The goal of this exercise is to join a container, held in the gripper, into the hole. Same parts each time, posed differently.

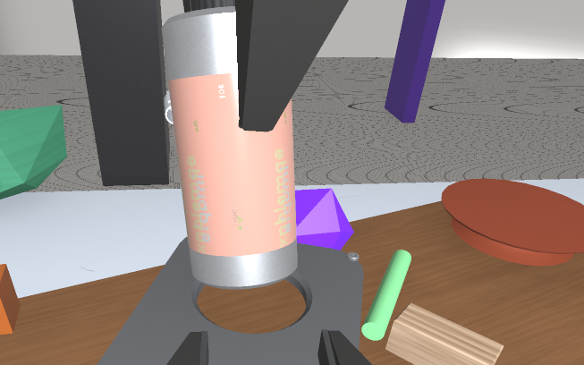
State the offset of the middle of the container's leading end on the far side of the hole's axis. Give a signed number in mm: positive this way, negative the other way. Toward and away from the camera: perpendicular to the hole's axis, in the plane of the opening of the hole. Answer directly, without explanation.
6.5

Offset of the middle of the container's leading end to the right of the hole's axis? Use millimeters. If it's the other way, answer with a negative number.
-3.4

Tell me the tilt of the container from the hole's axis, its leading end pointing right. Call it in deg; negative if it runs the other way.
7
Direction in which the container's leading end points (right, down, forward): [0.08, 0.93, 0.36]

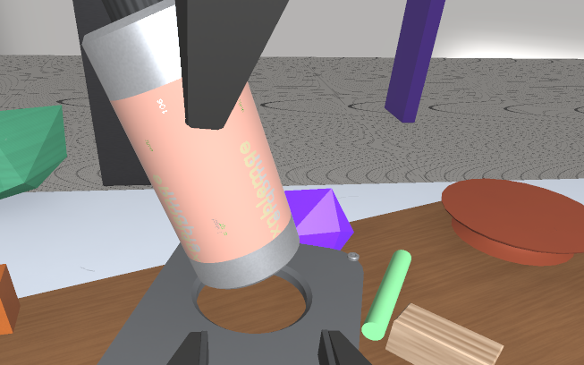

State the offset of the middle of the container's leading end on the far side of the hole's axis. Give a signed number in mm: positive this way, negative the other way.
5.6

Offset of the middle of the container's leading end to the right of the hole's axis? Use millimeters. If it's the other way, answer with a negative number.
-2.0

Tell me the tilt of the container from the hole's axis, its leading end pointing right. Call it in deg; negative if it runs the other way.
22
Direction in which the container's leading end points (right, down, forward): [0.34, 0.78, 0.52]

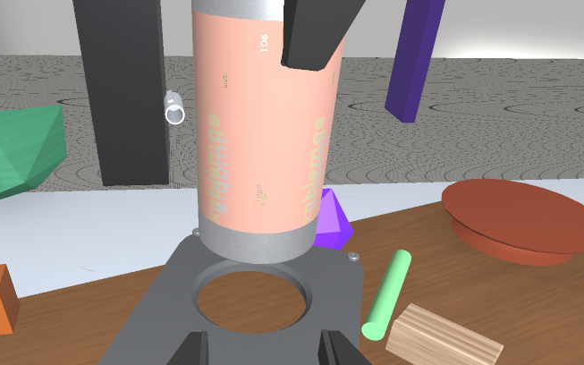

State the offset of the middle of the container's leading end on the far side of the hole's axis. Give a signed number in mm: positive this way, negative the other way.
0.6

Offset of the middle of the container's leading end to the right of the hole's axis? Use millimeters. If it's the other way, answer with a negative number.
0.7

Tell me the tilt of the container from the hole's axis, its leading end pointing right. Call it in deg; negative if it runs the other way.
0
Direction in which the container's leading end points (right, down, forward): [-0.03, 0.80, 0.60]

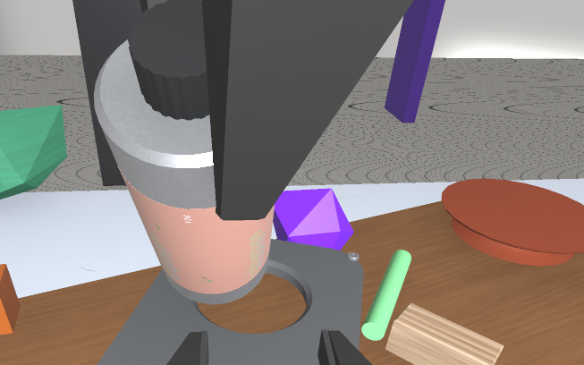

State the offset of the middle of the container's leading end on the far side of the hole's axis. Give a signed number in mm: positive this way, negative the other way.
8.5

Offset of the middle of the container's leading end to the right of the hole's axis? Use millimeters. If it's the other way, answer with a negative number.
-15.8

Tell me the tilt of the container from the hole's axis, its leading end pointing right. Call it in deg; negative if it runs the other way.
2
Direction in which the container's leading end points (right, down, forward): [0.01, 0.38, 0.93]

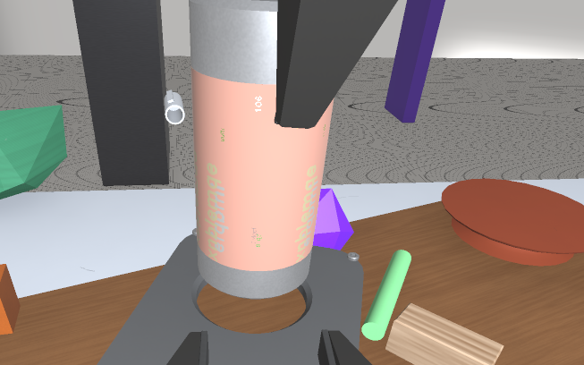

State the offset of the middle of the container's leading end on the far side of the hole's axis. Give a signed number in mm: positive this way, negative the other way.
0.0

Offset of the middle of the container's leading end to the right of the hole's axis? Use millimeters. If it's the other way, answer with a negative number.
0.0

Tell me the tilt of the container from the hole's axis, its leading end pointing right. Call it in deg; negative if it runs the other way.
0
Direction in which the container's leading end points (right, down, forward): [-0.03, 0.80, 0.60]

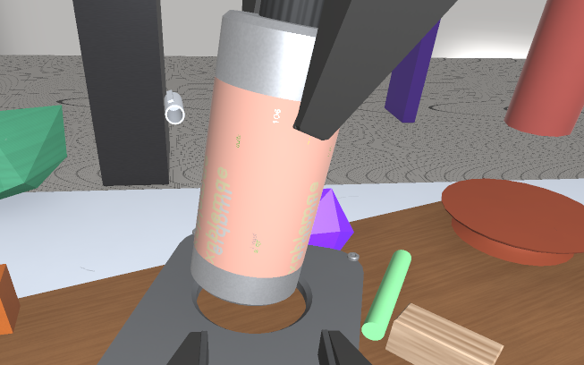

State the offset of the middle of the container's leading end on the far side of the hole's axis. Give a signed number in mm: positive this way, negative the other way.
2.6

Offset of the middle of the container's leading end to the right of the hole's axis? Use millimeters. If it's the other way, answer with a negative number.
-3.9

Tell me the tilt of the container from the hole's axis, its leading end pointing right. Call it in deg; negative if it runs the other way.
-8
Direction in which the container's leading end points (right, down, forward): [-0.16, 0.84, 0.52]

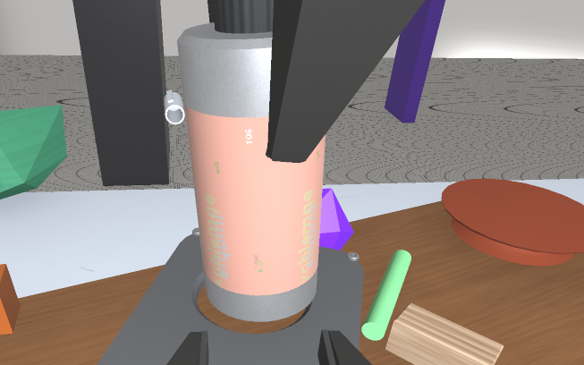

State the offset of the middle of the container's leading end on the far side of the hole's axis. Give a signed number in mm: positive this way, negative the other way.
-3.7

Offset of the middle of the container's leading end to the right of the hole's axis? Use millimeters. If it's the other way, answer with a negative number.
3.8

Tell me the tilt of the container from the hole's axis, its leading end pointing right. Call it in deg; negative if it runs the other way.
4
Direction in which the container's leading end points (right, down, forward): [0.05, 0.81, 0.58]

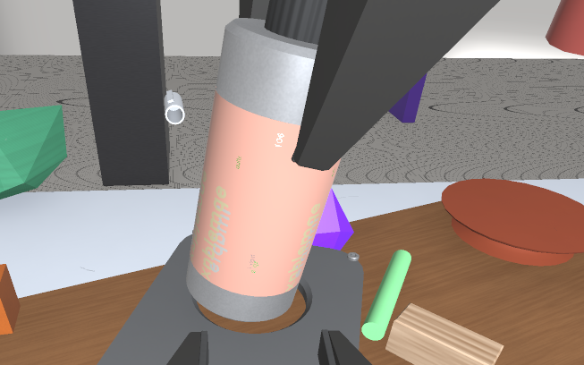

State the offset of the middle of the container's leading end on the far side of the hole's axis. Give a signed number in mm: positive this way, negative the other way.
-2.9

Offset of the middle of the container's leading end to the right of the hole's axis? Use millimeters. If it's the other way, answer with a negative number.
-5.3

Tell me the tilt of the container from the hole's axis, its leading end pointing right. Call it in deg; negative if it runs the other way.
-9
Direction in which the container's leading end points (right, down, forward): [-0.19, 0.79, 0.58]
